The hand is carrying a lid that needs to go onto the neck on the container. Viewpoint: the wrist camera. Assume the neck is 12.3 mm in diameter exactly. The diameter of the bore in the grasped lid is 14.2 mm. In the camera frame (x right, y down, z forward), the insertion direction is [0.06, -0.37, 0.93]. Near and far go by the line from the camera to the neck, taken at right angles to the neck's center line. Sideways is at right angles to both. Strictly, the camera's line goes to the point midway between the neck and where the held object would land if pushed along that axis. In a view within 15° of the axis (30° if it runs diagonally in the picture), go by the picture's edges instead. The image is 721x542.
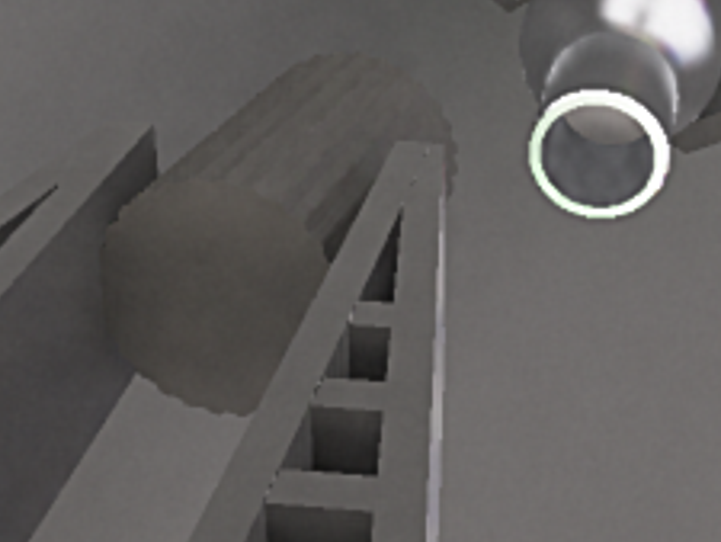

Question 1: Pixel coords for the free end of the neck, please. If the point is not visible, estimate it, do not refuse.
(597, 156)
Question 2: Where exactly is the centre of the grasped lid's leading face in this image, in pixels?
(355, 151)
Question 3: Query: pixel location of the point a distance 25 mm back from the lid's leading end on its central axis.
(235, 282)
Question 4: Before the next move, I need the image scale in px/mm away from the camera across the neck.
10.4
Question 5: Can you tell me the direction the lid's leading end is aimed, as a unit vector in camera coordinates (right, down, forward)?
[0.15, -0.29, 0.94]
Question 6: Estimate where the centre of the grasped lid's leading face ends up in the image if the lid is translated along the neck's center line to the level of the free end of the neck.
(358, 145)
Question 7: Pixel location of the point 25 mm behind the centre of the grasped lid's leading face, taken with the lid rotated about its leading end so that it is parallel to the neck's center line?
(268, 308)
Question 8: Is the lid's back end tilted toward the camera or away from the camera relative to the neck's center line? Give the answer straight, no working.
toward
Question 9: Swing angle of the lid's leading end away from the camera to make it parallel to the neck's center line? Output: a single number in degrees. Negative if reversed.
-2
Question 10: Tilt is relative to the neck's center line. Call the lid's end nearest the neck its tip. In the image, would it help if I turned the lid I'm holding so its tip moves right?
No
